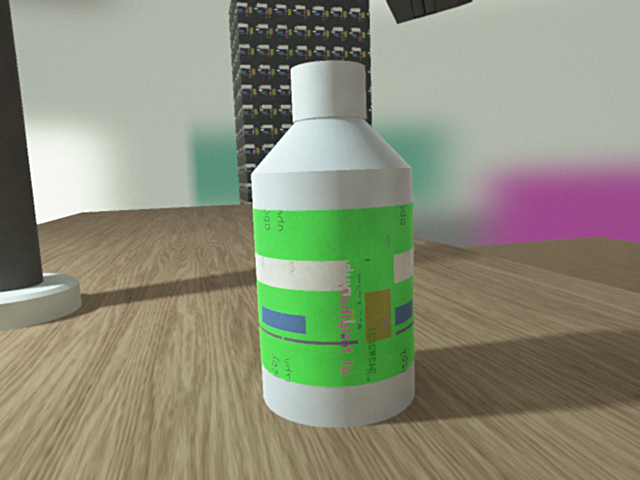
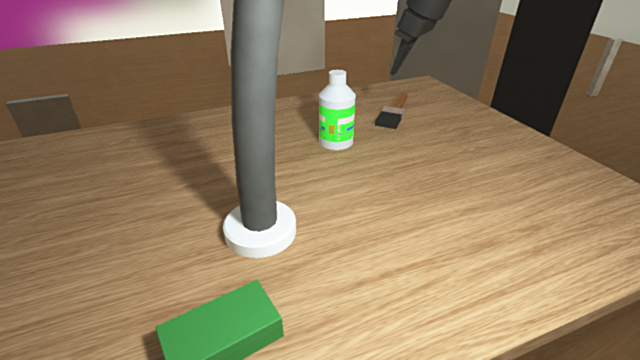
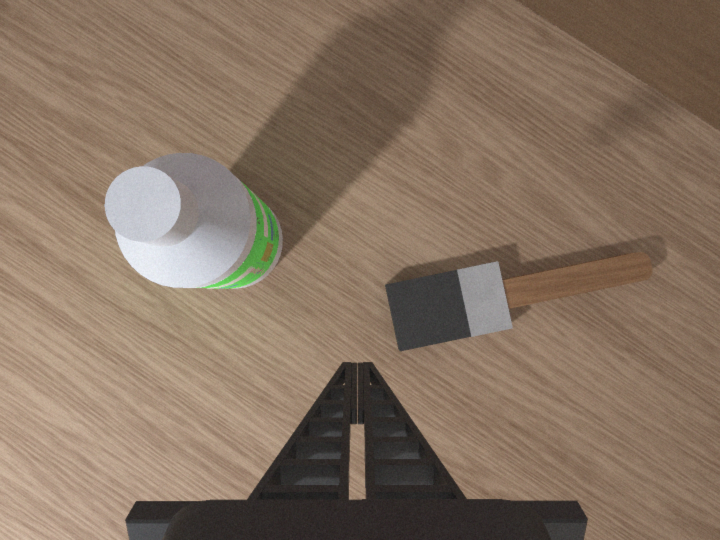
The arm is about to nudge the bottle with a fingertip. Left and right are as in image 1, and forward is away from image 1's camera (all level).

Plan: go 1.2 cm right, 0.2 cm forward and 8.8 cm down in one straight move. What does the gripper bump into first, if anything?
Nothing
